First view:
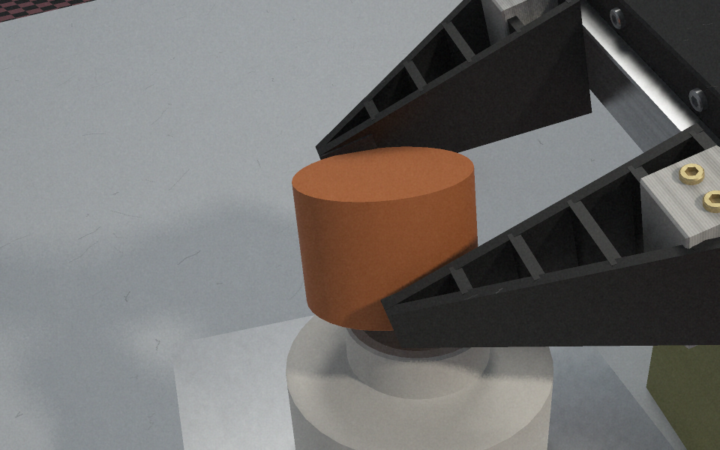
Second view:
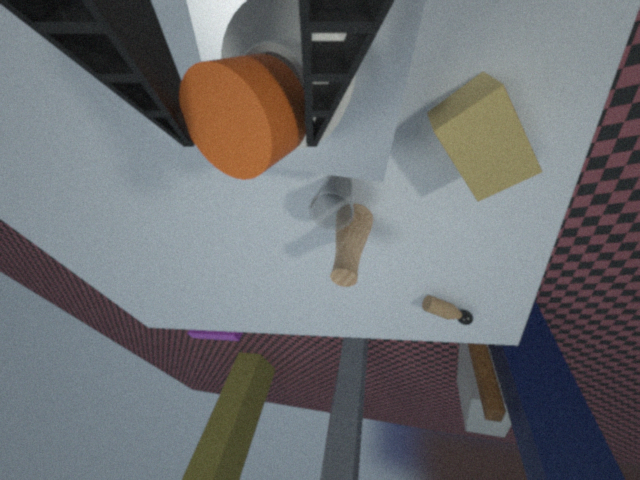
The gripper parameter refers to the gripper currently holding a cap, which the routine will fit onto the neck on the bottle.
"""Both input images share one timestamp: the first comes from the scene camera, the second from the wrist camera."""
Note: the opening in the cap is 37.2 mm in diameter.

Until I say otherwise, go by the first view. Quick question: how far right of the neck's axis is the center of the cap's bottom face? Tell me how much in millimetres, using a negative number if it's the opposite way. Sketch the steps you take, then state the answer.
Leading end at x=392, y=291, neck at x=417, y=311
Gap along the axis ≈ 7.8 mm
Pushed straight on, it lands at x=393, y=316
Its miss has a component of 23.4 px left
Scale that way ≈ 4.03 px/mm
Offset = 23.4 / 4.03 = 5.8 mm
Final answer: -5.8

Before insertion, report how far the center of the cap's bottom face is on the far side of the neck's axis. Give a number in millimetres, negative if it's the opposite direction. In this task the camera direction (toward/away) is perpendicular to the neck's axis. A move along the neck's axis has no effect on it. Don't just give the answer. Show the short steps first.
The first view: leading end at x=392, y=291, neck at x=417, y=311
The second view: leading end at x=268, y=109, neck at x=273, y=91
Let g be the gap along the axis, d the offset away from the first view's camera, and s the offset to the right in the first view
s ≈ -5.8 mm
In the first view it looks 5.0 mm out along the axis: 0.79 g + 0.62 d + 0.01 s = 5.0
In the second view it looks 5.2 mm across the axis (down is positive): -0.73 d - 0.69 s = 5.2
Solving: g = 7.7 mm, d = -1.6 mm
Final answer: -1.6

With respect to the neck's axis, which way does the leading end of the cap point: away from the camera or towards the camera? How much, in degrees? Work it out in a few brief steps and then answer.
If it were straight, the cap would be seen about 53° from end-on
It's seen about 65° from end-on
Its rear end leans 65 - 53 = 12° away from the camera, so its leading end points towards the camera
Final answer: 12° towards

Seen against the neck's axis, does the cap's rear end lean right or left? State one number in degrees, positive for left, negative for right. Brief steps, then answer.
Leading end at x=392, y=291
30 mm back along its center line: x=382, y=173
If it were straight, that would be at x=388, y=183
The difference has a component of 6.2 px left
At about 4.39 px/mm, that's 6.2 / 4.39 = 1.4 mm
Its rear end leans asin(1.4 / 30) = 3° that way, so its leading end points right
Final answer: 3

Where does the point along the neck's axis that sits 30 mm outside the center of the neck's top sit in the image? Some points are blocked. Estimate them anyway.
x=414, y=208

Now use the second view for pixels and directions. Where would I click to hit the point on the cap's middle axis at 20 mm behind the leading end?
x=241, y=121

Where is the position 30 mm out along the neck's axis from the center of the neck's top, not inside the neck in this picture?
x=246, y=108

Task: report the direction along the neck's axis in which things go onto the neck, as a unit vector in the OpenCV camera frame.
[0.21, -0.66, 0.72]

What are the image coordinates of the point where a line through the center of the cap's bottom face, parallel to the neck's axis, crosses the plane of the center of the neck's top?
x=274, y=105

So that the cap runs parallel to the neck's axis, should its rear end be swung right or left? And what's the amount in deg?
12° right

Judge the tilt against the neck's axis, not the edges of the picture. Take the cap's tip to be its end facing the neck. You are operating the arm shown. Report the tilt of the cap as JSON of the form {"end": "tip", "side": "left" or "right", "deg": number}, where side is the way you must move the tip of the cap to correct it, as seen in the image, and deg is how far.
{"end": "tip", "side": "left", "deg": 12}
